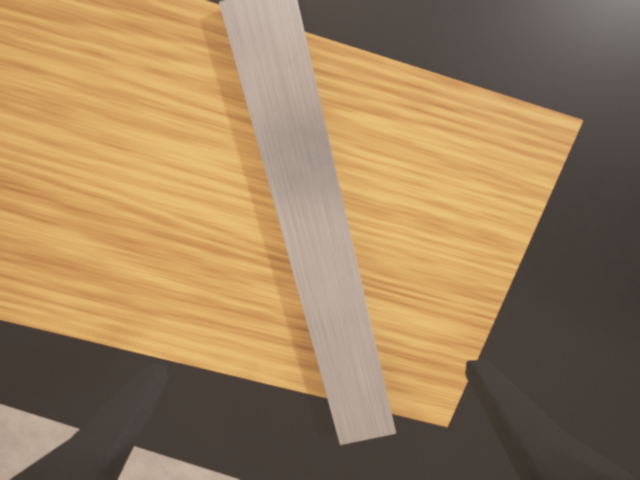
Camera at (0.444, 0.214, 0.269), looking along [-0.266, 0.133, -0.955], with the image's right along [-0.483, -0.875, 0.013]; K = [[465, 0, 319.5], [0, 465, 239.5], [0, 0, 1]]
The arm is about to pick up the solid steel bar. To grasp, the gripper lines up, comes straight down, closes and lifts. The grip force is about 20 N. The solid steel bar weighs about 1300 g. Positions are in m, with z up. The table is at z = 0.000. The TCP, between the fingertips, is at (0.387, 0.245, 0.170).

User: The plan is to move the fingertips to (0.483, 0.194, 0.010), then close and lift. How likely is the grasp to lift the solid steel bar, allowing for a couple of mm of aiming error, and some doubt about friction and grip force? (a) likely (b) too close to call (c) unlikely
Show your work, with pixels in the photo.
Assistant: Open fingertips: (239, 4) and (384, 3)
Their height above the table: 0.010 m
Way in: a finger hits the solid steel bar at (229, 5).
Answer: c

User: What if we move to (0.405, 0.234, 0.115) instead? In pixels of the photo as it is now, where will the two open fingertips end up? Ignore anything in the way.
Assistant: (210, 229) and (422, 226)

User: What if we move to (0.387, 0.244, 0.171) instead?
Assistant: (167, 373) and (468, 369)

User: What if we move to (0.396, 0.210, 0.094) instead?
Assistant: (289, 204) and (478, 202)
